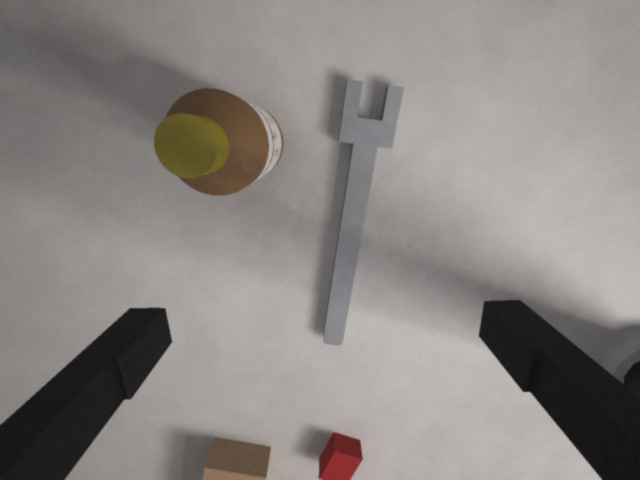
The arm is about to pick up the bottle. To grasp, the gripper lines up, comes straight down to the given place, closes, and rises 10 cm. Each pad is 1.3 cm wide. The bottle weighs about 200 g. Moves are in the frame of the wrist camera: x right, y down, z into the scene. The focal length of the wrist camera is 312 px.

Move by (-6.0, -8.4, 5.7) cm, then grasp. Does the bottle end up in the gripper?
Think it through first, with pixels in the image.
Open fingertips: (104, 129) and (303, 124)
Their height above the table: 11.0 cm
Way in: clear.
The fingers overlap it by 2.2 cm from their tips.
Width at the pads: 2.7 cm
Once gripped, the pads press on it about 10° from head-on.
Weight: about 200 g
Center of mass: (231, 143), 0.9 cm horizontally from the middle of where it's gripped
The pads can hold that.
Answer: Yes.

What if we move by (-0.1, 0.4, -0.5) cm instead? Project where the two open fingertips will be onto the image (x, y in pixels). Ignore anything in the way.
(159, 341) and (486, 335)

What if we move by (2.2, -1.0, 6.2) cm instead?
(268, 273) and (462, 269)

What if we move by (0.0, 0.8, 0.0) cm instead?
(169, 347) and (480, 341)

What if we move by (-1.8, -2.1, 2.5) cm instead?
(154, 255) and (402, 249)
